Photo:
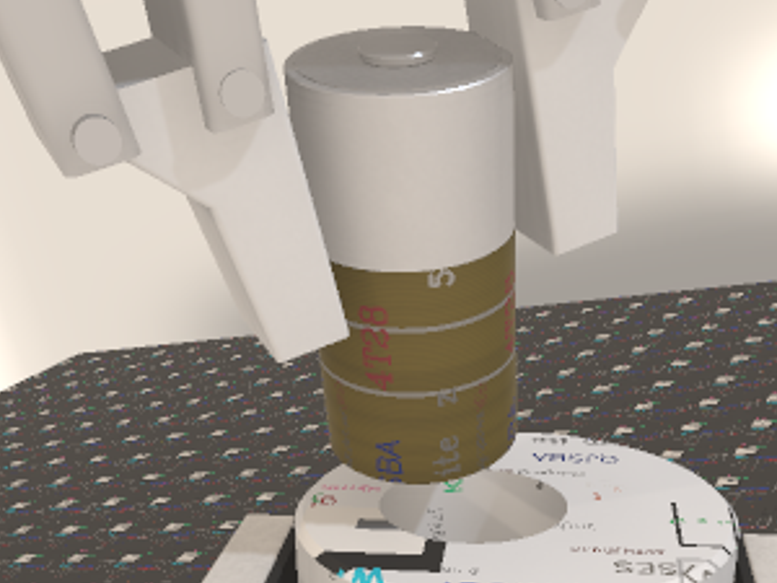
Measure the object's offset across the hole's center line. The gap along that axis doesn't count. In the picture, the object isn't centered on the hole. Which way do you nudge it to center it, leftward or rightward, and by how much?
Rightward, 7.0 mm

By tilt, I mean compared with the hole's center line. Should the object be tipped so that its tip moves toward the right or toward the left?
Its tip should move toward the left.

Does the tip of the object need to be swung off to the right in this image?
No.

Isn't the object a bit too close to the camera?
No

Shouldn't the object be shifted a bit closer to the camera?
Yes

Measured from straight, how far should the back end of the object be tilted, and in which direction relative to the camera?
12°, away from the camera

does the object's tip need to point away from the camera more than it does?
no
